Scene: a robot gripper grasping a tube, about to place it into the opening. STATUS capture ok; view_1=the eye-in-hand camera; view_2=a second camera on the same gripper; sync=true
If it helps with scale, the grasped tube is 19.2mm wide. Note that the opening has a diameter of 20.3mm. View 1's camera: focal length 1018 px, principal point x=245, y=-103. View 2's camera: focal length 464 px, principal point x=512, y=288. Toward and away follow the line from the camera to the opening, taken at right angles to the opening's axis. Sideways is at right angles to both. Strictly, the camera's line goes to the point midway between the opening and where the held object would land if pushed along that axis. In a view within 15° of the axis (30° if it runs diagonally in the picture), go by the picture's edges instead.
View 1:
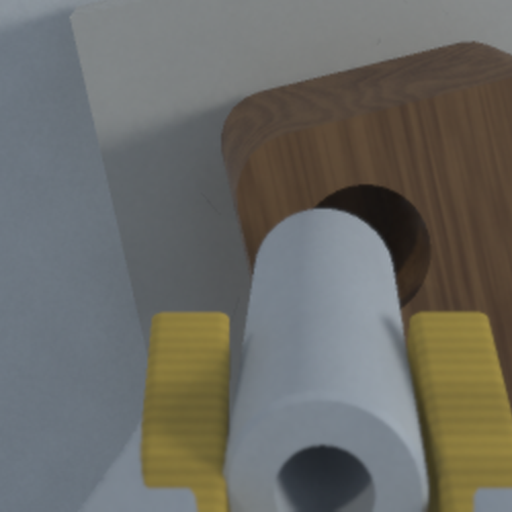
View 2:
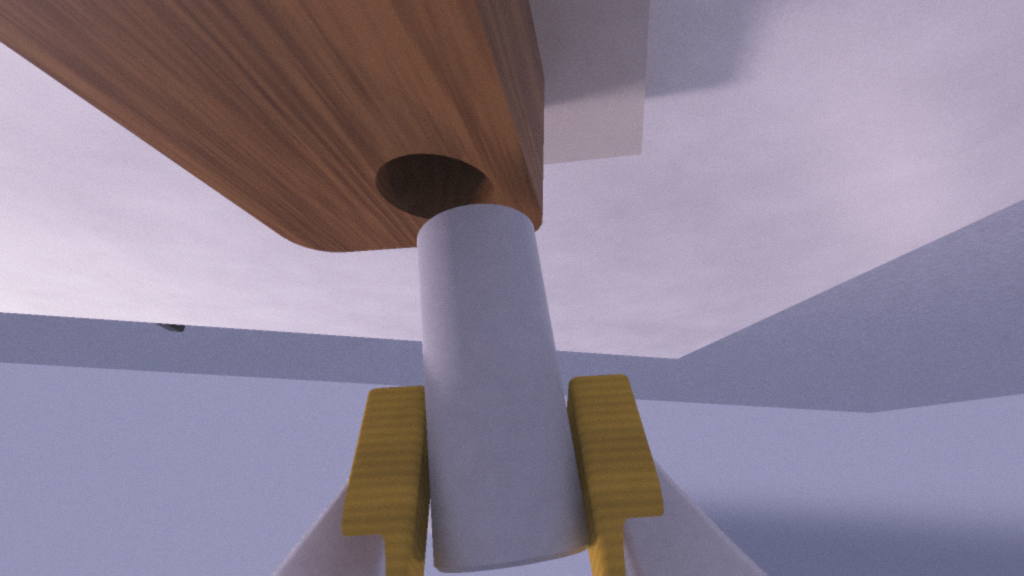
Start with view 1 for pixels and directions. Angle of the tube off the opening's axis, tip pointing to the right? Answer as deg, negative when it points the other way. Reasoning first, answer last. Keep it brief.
Tip at x=323, y=276
30 mm back along its center line: x=324, y=398
If it were straight, that would be at x=370, y=378
The difference has a component of 50.2 px to the left
At about 9.27 px/mm, that's 50.2 / 9.27 = 5.4 mm
Its tail end leans asin(5.4 / 30) = 10° that way, so its tip points to the right
Answer: +10
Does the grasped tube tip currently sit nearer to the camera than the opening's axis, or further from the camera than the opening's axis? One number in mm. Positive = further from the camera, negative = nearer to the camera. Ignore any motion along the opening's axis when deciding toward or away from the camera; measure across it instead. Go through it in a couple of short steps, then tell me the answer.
View 1: tip at x=323, y=276, opening at x=363, y=253
View 2: tip at x=476, y=239, opening at x=436, y=191
Let g be the gap along the axis, d the offset away from view 1's camera, and s the offset to the right in view 1
s ≈ -6.6 mm
In view 1 it looks -0.2 mm out along the axis: 0.38 g + 0.92 d + 0.05 s = -0.2
In view 2 it looks 6.7 mm out along the axis: 0.85 g - 0.41 d + 0.34 s = 6.7
Solving: g = 8.8 mm, d = -3.5 mm
Answer: -3.5
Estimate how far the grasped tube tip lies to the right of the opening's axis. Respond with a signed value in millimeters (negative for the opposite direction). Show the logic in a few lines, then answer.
Tip at x=323, y=276, opening at x=363, y=253
Gap along the axis ≈ 8.9 mm
Pushed straight in, it lands at x=313, y=254
Its miss has a component of 45.0 px to the left
Scale that way ≈ 6.82 px/mm
Offset = 45.0 / 6.82 = 6.6 mm
Answer: -6.6
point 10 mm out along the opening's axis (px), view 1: x=378, y=278
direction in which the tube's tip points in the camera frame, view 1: [0.07, -0.07, 0.99]
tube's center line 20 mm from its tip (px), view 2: x=490, y=355
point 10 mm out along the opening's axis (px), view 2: x=430, y=243
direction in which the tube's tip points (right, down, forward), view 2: [-0.13, -0.90, 0.43]
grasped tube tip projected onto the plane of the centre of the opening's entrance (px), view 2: x=479, y=192
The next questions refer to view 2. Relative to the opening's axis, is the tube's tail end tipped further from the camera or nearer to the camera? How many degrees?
nearer, 6 degrees
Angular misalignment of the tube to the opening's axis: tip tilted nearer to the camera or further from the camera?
further
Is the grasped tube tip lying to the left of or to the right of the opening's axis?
right
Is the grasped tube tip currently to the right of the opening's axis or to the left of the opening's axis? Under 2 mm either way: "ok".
right
